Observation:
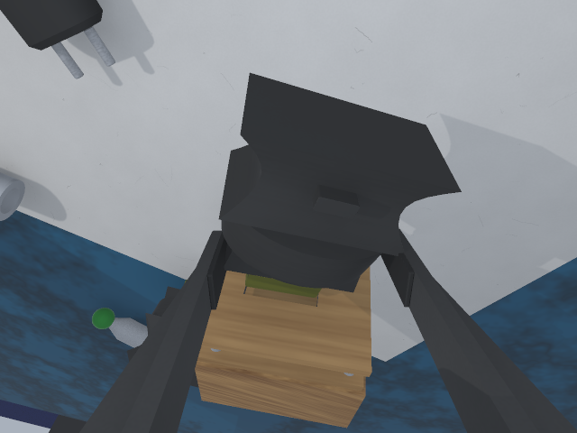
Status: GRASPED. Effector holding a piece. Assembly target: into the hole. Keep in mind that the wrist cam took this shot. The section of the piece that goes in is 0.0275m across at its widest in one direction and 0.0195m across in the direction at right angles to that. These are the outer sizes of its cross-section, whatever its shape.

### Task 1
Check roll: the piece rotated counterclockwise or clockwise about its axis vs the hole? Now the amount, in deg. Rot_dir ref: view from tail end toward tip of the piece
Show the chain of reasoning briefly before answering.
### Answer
Across its tip, its midline runs from x=247, y=266 to x=311, y=277
Matched to the hole, that would run from x=248, y=262 to x=311, y=282
So it's rolled about 9° counterclockwise
Answer: counterclockwise, 9 degrees
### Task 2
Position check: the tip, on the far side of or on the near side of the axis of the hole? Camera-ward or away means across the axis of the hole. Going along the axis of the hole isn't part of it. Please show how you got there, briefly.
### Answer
Tip at x=280, y=272, hole at x=284, y=278
Gap along the axis ≈ 6.1 mm
Pushed straight in, it lands at x=279, y=281
Its miss has a component of 3.4 px to the near side
Scale that way ≈ 2.02 px/mm
Offset = 3.4 / 2.02 = 1.7 mm
Answer: near side
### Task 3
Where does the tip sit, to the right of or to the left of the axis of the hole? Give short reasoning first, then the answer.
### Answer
Tip at x=280, y=272, hole at x=284, y=278
Gap along the axis ≈ 6.1 mm
Pushed straight in, it lands at x=279, y=281
Its miss has a component of 4.5 px left
Scale that way ≈ 2.47 px/mm
Offset = 4.5 / 2.47 = 1.8 mm
Answer: left
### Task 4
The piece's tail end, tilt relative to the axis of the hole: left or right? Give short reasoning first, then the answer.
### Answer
Tip at x=280, y=272
50 mm back along its center line: x=327, y=175
If it were straight, that would be at x=291, y=169
The difference has a component of 36.7 px right
At about 3.33 px/mm, that's 36.7 / 3.33 = 11.0 mm
Its tail end leans asin(11.0 / 50) = 13° that way, so its tip points left
Answer: right
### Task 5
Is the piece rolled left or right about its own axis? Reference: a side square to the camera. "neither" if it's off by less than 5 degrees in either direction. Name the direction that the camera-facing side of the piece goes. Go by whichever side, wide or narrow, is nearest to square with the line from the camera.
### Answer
right
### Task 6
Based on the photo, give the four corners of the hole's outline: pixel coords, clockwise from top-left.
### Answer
x=254, y=253, x=321, y=264, x=317, y=306, x=243, y=293
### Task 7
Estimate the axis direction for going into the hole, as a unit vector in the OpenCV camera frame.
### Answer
[-0.08, 0.72, 0.69]
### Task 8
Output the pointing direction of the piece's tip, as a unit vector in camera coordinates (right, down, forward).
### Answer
[-0.30, 0.68, 0.67]
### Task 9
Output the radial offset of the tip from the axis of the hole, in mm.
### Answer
2.5 mm
